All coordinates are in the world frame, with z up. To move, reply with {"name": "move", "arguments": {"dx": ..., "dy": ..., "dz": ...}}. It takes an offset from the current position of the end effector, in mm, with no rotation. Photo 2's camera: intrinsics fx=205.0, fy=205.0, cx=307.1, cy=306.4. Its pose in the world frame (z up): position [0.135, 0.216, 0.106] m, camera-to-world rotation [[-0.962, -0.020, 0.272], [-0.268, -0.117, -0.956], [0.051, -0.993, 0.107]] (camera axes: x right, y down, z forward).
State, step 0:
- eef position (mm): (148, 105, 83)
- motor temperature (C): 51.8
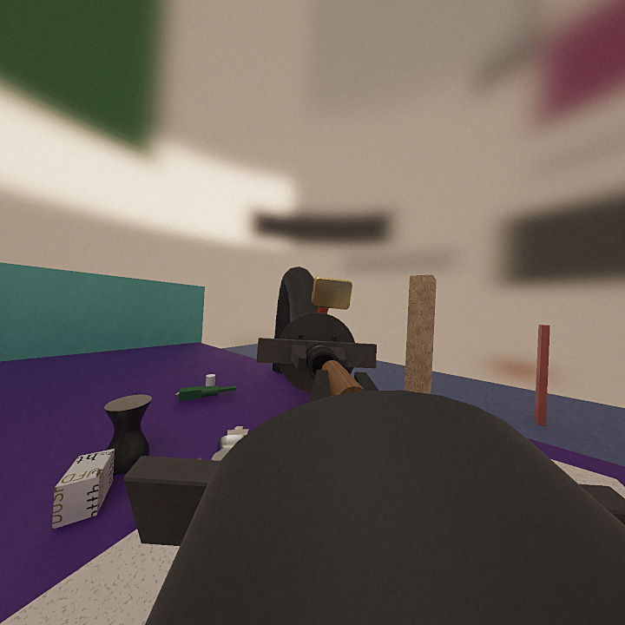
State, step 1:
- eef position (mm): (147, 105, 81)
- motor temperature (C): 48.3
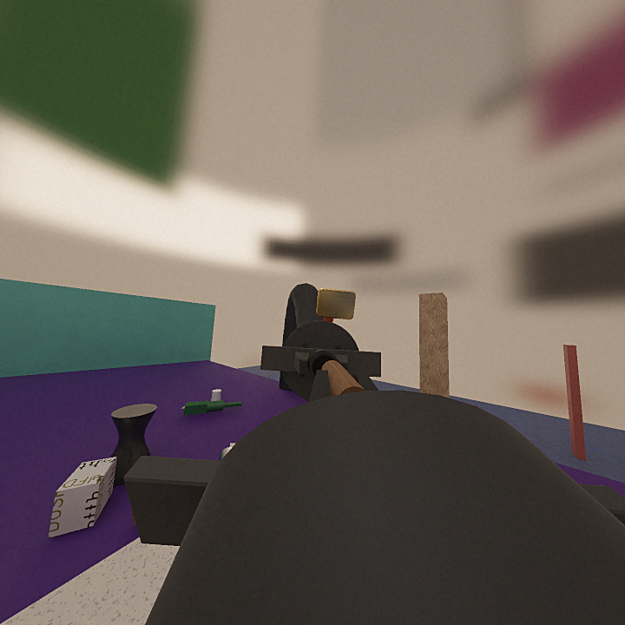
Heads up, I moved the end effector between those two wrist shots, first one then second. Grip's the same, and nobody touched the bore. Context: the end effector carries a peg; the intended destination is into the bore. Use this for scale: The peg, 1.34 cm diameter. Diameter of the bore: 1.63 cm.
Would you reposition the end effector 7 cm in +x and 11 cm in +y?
{"name": "move", "arguments": {"dx": 70, "dy": 110, "dz": 0}}
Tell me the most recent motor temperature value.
48.3 C
